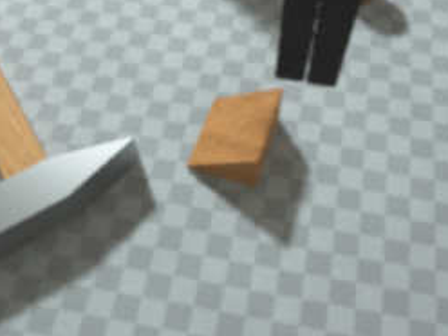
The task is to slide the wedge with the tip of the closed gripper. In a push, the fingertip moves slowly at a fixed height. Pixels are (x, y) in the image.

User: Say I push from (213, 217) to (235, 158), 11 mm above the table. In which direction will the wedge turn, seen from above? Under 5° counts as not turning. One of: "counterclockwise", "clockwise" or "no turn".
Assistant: no turn
